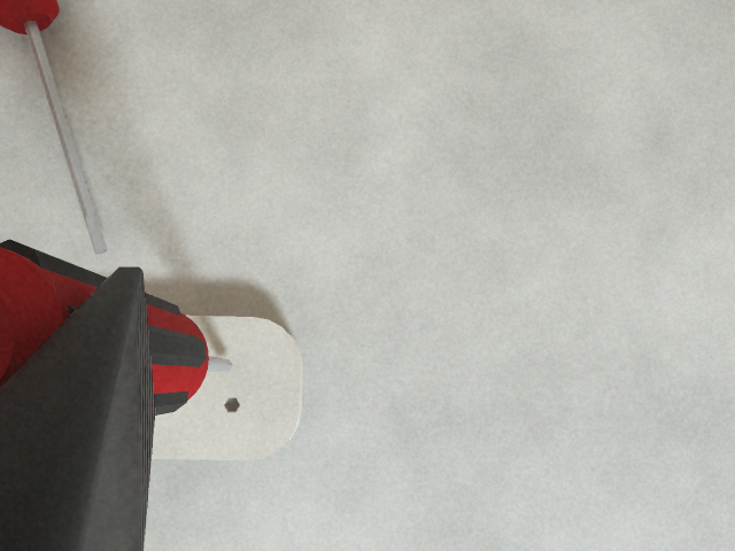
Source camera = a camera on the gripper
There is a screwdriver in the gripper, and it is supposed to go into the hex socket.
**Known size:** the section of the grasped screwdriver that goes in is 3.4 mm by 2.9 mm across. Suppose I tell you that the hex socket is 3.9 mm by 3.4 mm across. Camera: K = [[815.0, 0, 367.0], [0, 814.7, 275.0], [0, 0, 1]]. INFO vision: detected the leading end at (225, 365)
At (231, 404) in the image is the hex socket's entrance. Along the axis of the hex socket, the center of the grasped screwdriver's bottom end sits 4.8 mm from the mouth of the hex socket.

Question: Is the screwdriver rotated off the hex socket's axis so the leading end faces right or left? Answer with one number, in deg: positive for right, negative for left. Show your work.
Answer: Leading end at (225, 365)
50 mm back along its center line: (182, 361)
If it were straight, that would be at (188, 360)
The difference has a component of 5.9 px left
At about 5.38 px/mm, that's 5.9 / 5.38 = 1.1 mm
Its rear end leans asin(1.1 / 50) = 1° that way, so its leading end points right
So: 1
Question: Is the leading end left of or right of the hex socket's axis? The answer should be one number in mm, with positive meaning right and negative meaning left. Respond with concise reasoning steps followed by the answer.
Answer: Leading end at (225, 365), hex socket at (231, 404)
Gap along the axis ≈ 4.8 mm
Pushed straight in, it lands at (228, 365)
Its miss has a component of 3.9 px left
Scale that way ≈ 3.97 px/mm
Offset = 3.9 / 3.97 = 1.0 mm
So: -1.0
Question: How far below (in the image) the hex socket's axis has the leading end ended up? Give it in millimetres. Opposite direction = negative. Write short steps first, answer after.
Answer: Leading end at (225, 365), hex socket at (231, 404)
Gap along the axis ≈ 4.8 mm
Pushed straight in, it lands at (228, 365)
Its miss has a component of 39.0 px up in the image
Scale that way ≈ 3.99 px/mm
Offset = 39.0 / 3.99 = 9.8 mm
So: -9.8
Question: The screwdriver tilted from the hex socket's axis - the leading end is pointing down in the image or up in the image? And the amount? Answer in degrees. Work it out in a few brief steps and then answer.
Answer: Leading end at (225, 365)
50 mm back along its center line: (182, 361)
If it were straight, that would be at (188, 360)
The difference has a component of 1.3 px down in the image
At about 5.37 px/mm, that's 1.3 / 5.37 = 0.2 mm
Its rear end leans asin(0.2 / 50) = 0° that way
So: 0 degrees
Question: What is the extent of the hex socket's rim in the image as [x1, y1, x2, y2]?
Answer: [224, 397, 239, 411]
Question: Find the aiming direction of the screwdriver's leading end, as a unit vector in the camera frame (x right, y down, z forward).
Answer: [-0.01, 0.12, 0.99]
